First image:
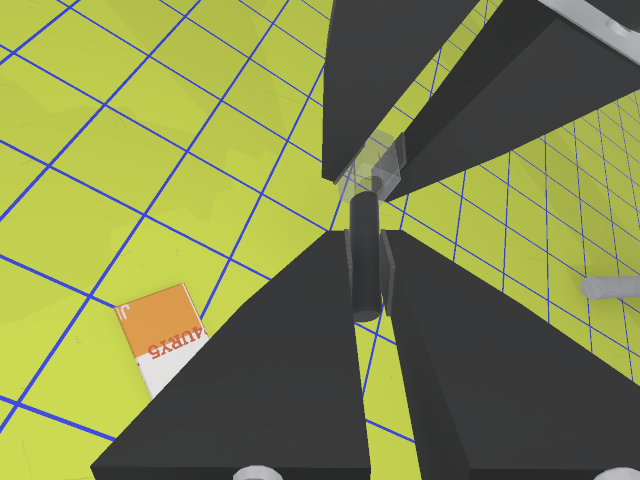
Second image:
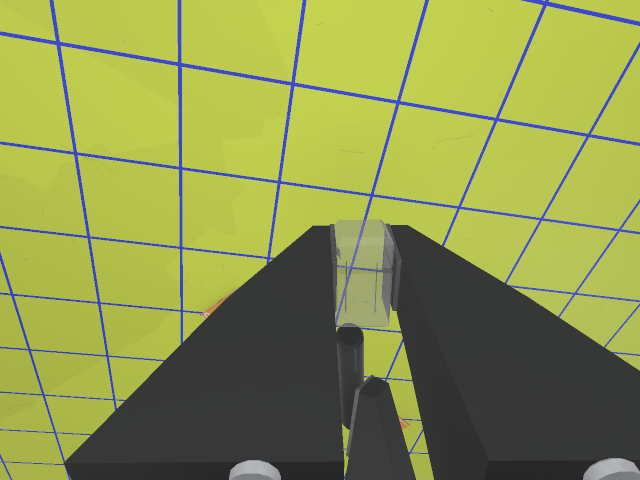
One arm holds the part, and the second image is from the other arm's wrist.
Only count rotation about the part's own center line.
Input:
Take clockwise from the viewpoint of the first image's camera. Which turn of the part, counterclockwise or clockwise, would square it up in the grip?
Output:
Counterclockwise
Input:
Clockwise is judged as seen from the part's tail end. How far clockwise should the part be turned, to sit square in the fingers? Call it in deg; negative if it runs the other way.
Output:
-27.6
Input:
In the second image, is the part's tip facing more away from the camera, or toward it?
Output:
Toward
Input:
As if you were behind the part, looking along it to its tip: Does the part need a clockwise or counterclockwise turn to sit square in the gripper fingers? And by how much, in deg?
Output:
Counterclockwise, 27.6°
